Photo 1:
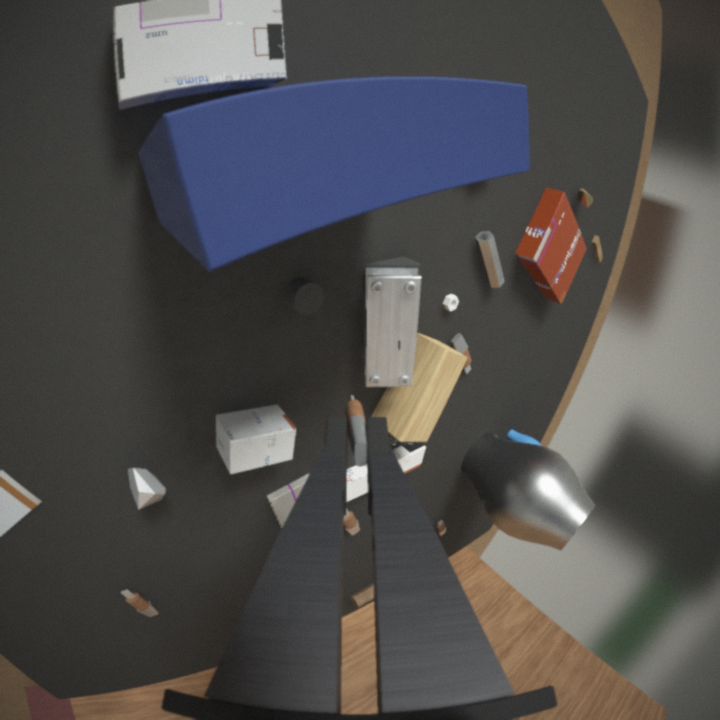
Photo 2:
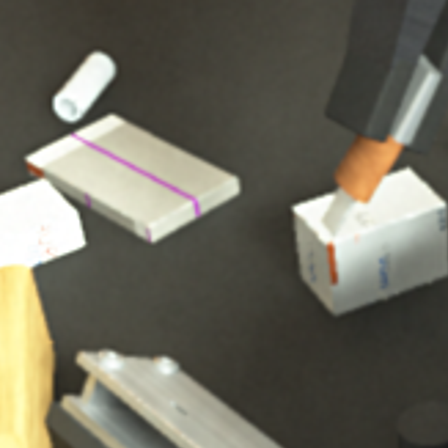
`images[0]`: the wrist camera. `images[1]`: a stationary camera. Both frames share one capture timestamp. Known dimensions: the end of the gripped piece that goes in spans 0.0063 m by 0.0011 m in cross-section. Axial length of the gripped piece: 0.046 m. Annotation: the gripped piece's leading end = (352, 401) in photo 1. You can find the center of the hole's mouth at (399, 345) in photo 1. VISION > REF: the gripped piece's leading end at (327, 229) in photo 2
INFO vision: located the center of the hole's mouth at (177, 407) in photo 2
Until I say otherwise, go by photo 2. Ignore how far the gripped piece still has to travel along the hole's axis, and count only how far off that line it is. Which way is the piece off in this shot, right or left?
It's off to the right.
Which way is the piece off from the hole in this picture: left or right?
right
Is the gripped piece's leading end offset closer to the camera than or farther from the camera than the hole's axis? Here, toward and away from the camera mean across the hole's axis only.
Farther
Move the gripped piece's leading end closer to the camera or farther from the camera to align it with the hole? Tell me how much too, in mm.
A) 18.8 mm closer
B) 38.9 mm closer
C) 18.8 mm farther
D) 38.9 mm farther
A
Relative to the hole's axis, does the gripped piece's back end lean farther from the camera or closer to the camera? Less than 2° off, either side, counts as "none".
Closer
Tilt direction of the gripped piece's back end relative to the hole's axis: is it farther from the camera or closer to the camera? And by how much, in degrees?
Closer, 14°
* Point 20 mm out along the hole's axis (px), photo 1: (403, 364)
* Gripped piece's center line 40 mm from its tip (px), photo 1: (359, 446)
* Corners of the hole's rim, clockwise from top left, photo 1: (398, 340), (400, 340), (400, 350), (397, 350)
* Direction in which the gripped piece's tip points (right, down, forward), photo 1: [-0.08, -0.28, 0.96]
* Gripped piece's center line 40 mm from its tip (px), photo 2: (412, 86)
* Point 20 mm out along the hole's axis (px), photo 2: (207, 330)
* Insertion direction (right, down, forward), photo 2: [-0.38, 0.87, 0.31]
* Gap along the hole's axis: 48.8 mm
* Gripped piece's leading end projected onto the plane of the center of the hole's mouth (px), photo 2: (255, 412)
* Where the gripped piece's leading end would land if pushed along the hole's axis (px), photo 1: (352, 346)
